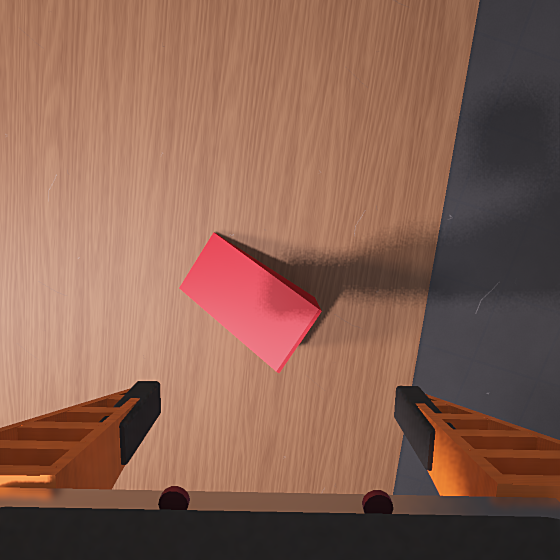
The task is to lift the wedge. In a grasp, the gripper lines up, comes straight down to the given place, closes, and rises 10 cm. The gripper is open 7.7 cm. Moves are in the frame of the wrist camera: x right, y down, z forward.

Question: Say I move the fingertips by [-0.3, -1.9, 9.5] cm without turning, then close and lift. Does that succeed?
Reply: No

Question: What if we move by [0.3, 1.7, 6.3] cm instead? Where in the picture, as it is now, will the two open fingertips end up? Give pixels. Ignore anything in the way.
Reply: [208, 389] and [360, 392]
